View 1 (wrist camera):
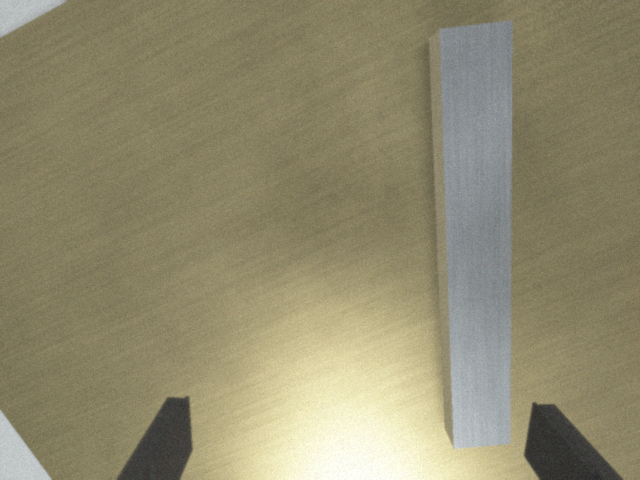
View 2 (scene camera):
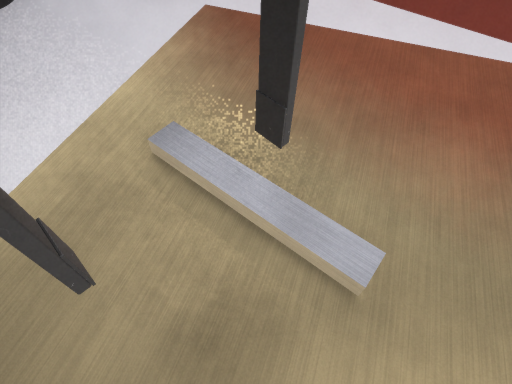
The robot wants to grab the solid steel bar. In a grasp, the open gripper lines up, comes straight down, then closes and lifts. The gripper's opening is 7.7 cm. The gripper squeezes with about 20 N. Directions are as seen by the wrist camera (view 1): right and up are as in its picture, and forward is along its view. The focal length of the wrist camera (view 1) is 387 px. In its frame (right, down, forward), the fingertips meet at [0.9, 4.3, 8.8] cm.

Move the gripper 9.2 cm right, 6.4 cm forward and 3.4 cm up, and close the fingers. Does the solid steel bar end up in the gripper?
No
